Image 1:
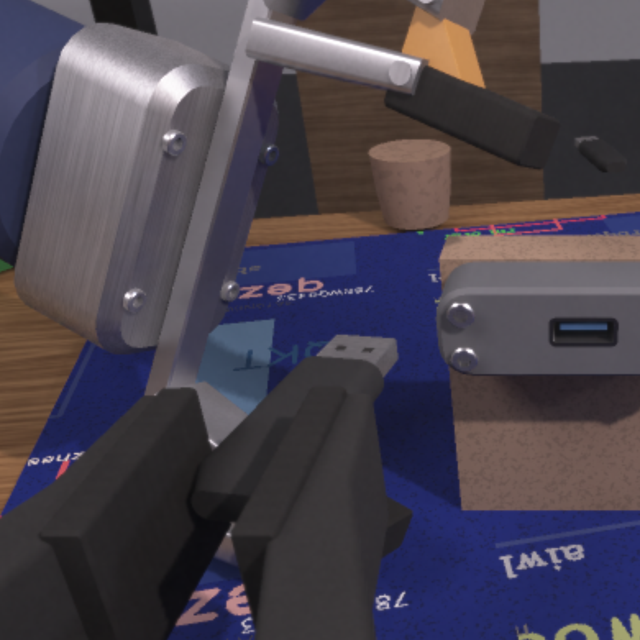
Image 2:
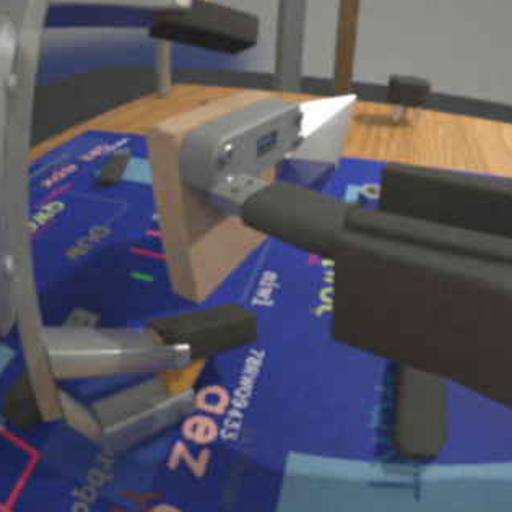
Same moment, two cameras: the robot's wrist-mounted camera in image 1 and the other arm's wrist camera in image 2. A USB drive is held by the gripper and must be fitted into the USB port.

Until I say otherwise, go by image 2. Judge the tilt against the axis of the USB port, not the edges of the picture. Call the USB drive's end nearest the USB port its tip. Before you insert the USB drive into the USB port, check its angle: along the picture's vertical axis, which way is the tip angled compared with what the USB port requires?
Up

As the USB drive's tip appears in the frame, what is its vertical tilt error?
Tip tilted up

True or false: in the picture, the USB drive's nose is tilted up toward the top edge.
True

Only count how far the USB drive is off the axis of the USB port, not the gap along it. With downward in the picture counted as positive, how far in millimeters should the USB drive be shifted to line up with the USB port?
-16 mm

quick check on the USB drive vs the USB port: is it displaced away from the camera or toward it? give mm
toward the camera, 38 mm

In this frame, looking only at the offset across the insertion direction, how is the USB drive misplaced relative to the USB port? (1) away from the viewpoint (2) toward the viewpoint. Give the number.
2

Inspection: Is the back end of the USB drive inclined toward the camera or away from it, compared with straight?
The back end is inclined 10° toward the camera.

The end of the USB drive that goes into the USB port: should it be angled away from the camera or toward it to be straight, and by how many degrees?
Toward the camera, 10°

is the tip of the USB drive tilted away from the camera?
yes
